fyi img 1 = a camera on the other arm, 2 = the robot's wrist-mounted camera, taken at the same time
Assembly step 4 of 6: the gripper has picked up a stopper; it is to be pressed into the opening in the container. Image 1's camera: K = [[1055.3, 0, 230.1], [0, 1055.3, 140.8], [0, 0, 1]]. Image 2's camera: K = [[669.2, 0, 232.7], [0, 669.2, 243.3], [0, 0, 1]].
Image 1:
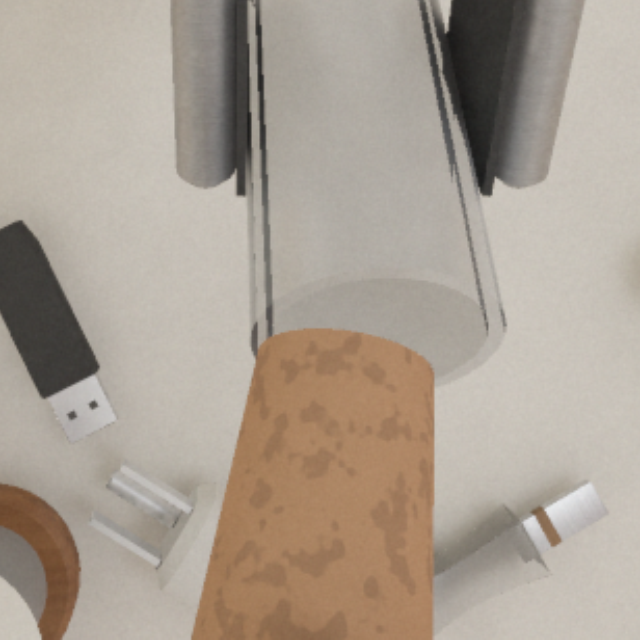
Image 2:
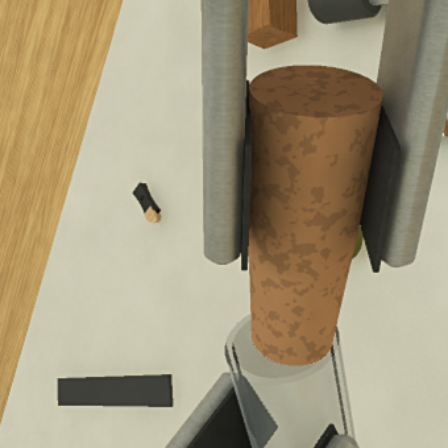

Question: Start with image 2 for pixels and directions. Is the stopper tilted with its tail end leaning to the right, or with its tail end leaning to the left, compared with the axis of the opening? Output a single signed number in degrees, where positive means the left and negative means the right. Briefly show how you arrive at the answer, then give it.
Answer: Leading end at (292, 336)
30 mm back along its center line: (306, 183)
If it were straight, that would be at (259, 185)
The difference has a component of 45.7 px to the right
At about 6.93 px/mm, that's 45.7 / 6.93 = 6.6 mm
Its tail end leans asin(6.6 / 30) = 13° that way, so its leading end points to the left
Answer: -13
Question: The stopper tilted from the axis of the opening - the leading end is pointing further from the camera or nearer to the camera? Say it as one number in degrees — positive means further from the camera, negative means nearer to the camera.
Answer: 2
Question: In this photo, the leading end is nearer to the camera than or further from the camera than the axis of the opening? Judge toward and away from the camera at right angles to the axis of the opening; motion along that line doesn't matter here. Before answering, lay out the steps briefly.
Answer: Image 2: leading end at (292, 336), opening at (281, 340)
Image 1: leading end at (344, 365), opening at (377, 339)
Let g be the gap along the axis, d the offset away from image 2's camera, and s the offset to the right in image 2
s ≈ 2.0 mm
In image 2 it looks 0.4 mm out along the axis: 0.74 g + 0.67 d - 0.01 s = 0.4
In image 1 it looks -2.7 mm across the axis (right is positive): 0.62 d - 0.78 s = -2.7
Solving: g = 2.2 mm, d = -1.8 mm
Answer: Nearer
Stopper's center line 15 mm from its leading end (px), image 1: (321, 565)
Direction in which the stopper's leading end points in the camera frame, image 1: [0.17, -0.83, 0.54]
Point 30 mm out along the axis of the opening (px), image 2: (248, 194)
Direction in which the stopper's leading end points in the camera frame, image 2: [-0.02, 0.81, 0.58]
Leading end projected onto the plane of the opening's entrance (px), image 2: (294, 345)
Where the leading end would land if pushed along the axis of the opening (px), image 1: (342, 340)
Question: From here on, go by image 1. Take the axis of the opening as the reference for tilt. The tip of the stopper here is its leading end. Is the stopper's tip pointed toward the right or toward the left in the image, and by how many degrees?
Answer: Toward the right, 11°
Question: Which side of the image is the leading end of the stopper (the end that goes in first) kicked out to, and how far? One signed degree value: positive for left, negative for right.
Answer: -11°
